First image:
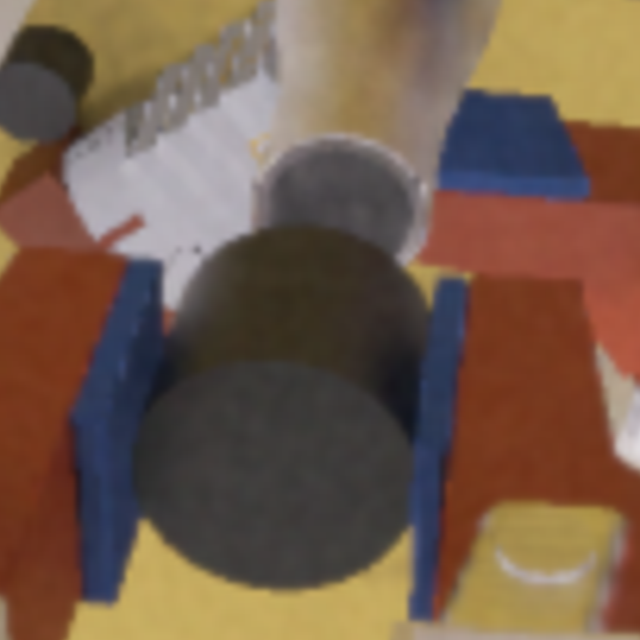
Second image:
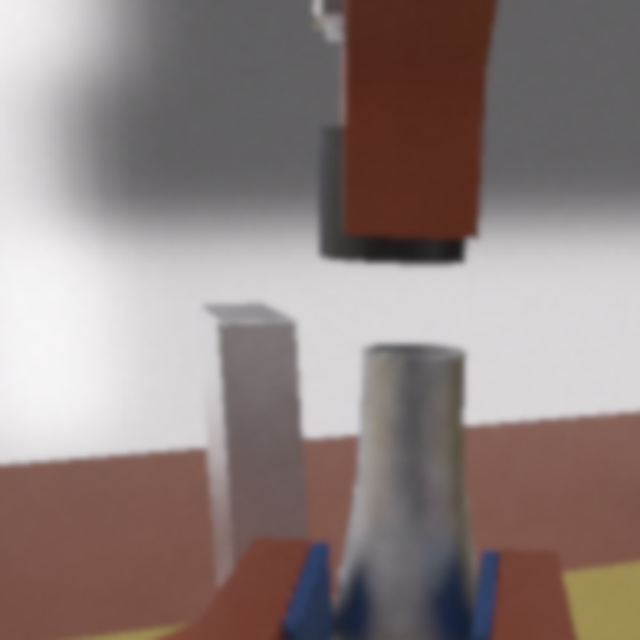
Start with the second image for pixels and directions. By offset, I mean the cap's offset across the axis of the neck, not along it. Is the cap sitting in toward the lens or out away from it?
out
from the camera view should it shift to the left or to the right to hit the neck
to the right
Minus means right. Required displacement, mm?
-2.4 mm
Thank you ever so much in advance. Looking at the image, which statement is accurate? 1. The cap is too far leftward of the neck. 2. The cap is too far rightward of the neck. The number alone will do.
1
